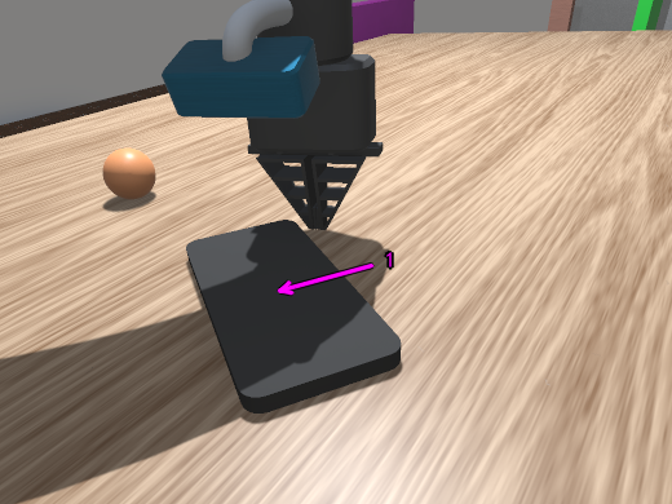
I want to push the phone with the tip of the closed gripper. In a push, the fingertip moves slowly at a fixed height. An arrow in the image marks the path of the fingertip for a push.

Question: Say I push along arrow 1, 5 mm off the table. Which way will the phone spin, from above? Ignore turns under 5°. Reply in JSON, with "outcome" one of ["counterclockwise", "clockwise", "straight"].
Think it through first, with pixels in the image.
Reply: The push goes from (371, 265) to (280, 290).
In the image, it goes mostly left.
The center of mass is at (275, 292).
The push's line passes through the center of mass.
Pushing left, through the center of mass, slides it with almost no turn.
Answer: {"outcome": "straight"}
